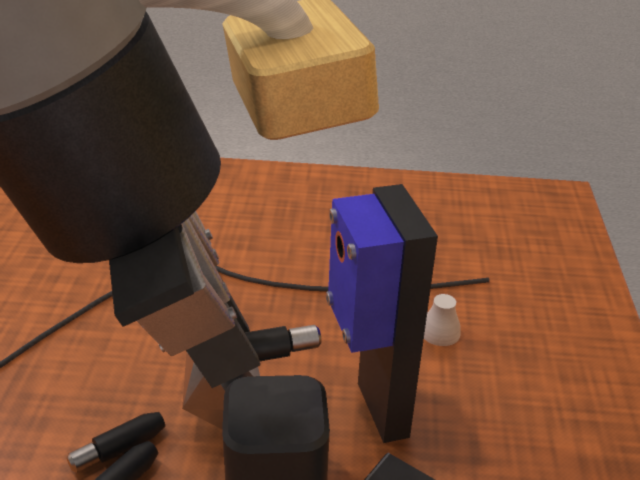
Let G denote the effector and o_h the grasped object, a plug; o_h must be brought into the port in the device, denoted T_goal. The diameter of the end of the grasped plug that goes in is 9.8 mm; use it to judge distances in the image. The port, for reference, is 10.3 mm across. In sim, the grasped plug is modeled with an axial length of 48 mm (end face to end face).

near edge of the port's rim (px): [343, 245]
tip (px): [319, 335]
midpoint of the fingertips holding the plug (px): [230, 355]
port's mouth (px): [340, 246]
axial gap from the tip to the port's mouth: 17 mm
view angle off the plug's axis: 78°
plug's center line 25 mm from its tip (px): [261, 345]
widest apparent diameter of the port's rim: 23 px
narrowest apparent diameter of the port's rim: 6 px
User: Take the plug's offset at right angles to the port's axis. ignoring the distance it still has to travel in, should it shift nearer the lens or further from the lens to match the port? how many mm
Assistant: further from the lens, 9 mm
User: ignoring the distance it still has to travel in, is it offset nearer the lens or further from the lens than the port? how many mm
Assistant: nearer the lens, 9 mm
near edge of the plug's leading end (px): [321, 335]
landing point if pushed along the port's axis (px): [358, 329]
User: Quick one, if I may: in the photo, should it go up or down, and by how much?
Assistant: Up, 36 mm
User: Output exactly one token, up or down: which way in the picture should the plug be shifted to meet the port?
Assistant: up
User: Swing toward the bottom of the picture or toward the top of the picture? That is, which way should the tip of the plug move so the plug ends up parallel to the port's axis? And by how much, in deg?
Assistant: 0°
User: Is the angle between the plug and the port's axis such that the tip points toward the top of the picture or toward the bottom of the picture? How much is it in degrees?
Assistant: 0°
